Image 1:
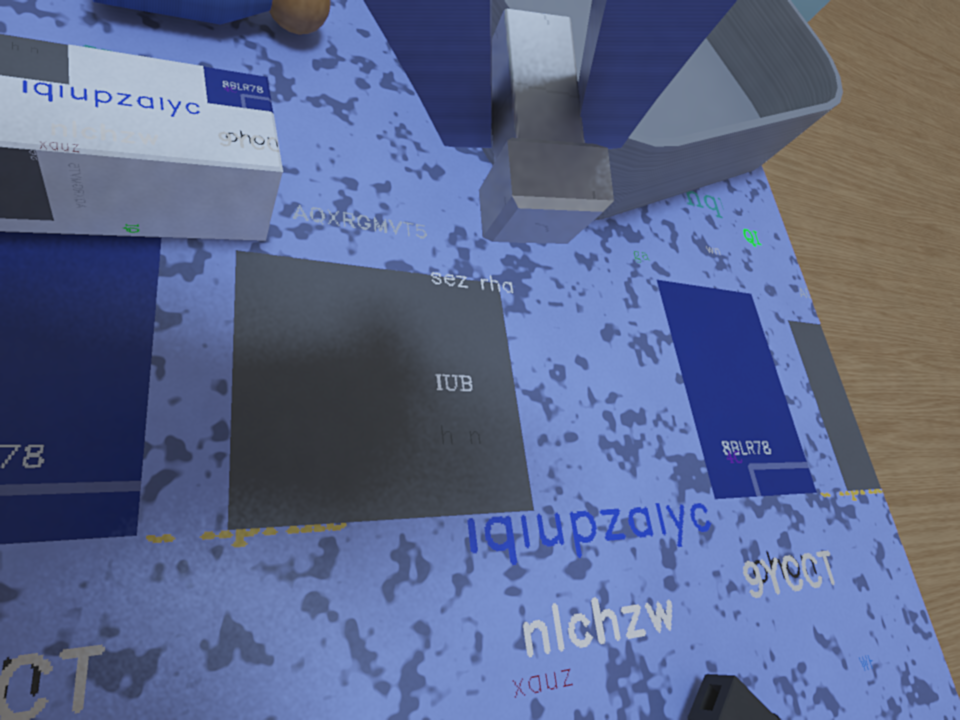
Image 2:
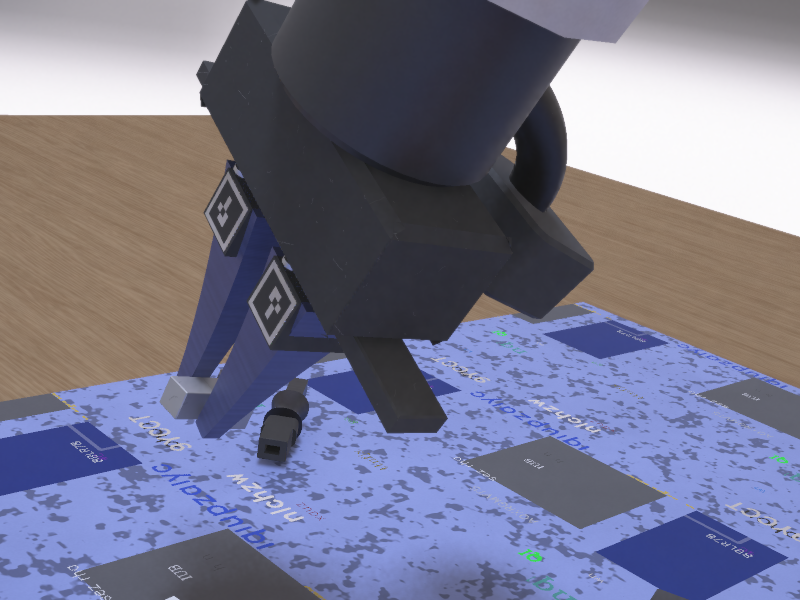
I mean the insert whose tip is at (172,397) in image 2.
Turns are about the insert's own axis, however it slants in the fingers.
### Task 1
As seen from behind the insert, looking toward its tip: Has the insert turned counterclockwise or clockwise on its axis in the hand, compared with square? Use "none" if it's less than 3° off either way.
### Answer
clockwise
